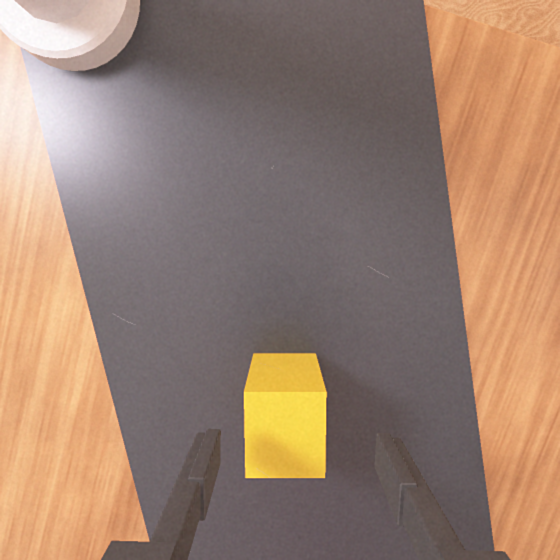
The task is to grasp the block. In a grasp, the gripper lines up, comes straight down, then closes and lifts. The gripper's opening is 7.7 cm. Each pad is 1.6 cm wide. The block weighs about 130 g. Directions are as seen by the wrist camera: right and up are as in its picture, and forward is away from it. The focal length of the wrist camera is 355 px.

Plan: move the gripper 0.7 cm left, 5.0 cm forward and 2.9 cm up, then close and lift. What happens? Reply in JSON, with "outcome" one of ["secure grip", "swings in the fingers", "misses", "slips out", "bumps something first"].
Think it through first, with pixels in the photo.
Open fingertips: (222, 364) and (342, 367)
Their height above the table: 3.1 cm
Way in: clear.
The fingers overlap it by 3.2 cm from their tips.
Width at the pads: 4.5 cm
Once gripped, the pads press on it head-on.
Weight: about 130 g
Center of mass: (284, 408), 2.5 cm horizontally from the middle of where it's gripped
The pads can hold that.
Answer: {"outcome": "secure grip"}

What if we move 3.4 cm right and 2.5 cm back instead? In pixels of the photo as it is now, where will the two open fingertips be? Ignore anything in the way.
(289, 474) and (470, 479)

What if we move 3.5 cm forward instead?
(230, 418) and (359, 422)

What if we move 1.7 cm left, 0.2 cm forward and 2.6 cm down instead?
(187, 496) and (339, 500)

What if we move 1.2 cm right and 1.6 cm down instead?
(245, 478) and (400, 482)

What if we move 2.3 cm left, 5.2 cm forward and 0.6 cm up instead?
(199, 399) and (318, 402)

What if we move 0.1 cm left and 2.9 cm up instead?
(219, 389) and (373, 392)

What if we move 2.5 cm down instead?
(220, 496) and (375, 500)

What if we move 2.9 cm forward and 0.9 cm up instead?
(229, 407) and (361, 410)
